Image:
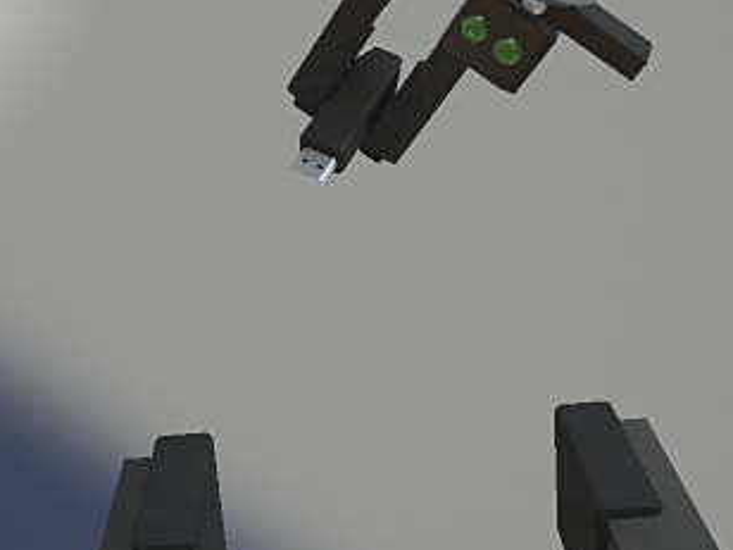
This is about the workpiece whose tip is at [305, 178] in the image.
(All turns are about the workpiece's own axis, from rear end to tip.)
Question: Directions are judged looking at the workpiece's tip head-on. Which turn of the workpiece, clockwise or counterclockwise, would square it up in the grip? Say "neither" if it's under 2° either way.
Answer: Clockwise

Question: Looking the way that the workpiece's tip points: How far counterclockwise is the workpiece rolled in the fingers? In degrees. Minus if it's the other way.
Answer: -20
